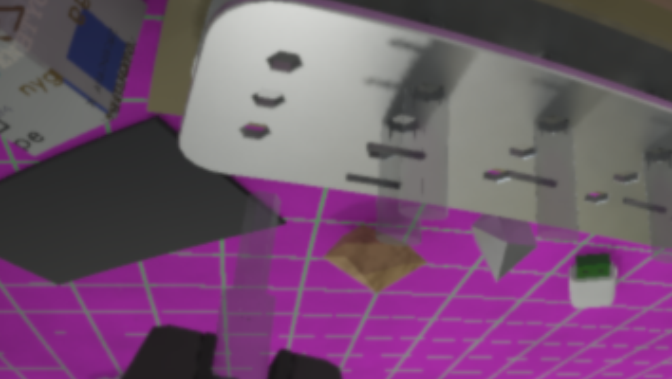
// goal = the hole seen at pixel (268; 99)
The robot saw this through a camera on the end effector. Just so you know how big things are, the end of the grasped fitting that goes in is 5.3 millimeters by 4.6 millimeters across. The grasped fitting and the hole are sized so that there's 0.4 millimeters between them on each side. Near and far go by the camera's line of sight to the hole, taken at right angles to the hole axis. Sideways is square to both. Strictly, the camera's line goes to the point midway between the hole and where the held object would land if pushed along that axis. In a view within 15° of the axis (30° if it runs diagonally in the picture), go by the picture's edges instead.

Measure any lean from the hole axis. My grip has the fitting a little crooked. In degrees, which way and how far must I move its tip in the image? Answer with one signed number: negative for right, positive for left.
5°
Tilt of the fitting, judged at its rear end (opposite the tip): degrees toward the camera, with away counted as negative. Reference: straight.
-3°
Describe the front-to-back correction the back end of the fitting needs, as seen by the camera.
Leaning toward the camera
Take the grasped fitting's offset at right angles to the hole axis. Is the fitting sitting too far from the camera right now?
No
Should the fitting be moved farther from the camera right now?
Yes
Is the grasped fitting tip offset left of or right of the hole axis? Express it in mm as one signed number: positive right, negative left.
1.5
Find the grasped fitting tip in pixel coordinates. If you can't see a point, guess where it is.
(264, 197)
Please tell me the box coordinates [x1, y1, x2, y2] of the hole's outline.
[252, 89, 284, 108]
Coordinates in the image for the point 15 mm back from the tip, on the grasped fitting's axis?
(249, 293)
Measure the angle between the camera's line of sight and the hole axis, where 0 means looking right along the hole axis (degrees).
56
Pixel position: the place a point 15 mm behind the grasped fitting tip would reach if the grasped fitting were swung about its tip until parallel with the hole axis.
(257, 291)
